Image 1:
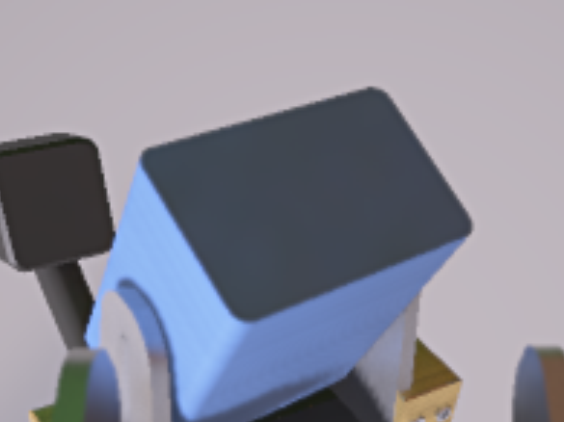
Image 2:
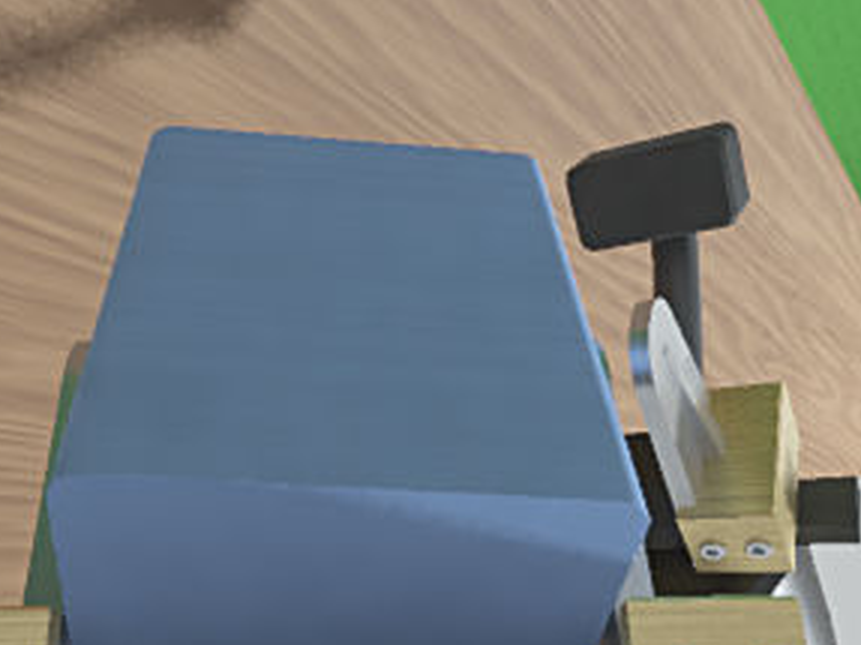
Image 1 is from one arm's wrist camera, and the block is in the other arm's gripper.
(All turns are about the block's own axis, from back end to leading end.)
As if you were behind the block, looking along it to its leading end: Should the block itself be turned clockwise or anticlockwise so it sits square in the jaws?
anticlockwise

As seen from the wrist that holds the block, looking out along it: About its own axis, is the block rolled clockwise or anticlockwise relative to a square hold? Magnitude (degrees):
clockwise, 5°

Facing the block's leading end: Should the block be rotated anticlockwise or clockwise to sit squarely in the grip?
clockwise

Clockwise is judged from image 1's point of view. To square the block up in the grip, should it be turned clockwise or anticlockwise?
clockwise
